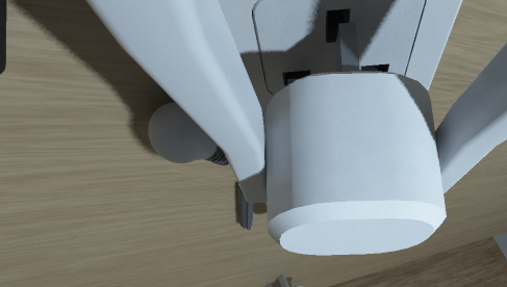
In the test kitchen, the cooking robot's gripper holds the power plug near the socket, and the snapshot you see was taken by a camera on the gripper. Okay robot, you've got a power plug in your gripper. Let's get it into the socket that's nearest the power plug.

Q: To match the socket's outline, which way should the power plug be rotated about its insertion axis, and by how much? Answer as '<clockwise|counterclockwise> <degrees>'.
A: counterclockwise 4

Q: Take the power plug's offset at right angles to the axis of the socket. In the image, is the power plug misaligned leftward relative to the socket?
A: No
